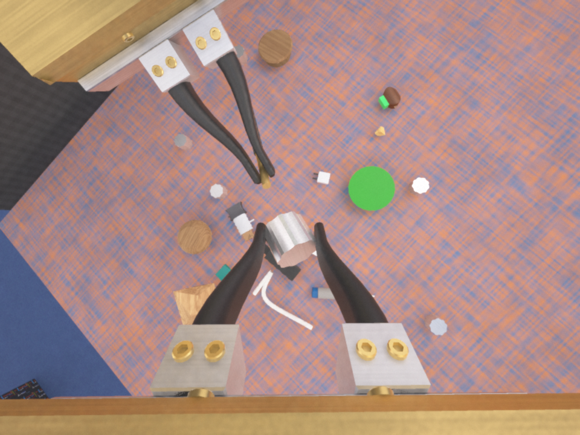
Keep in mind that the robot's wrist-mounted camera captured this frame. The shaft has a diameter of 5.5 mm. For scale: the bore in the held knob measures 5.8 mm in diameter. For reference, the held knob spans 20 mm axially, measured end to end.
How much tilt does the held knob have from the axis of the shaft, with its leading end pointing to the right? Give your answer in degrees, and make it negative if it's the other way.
-12.9
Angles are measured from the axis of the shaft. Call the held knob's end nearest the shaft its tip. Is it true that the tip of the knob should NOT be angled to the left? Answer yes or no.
yes
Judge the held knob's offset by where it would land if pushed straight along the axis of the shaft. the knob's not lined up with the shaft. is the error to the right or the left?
to the right
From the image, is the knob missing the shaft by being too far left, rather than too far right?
No
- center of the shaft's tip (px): (266, 185)
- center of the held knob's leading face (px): (282, 225)
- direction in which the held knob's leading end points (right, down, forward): [-0.44, -0.73, 0.52]
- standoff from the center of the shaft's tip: 32 mm
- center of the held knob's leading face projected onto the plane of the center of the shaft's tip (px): (272, 185)
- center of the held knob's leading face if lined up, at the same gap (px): (276, 226)
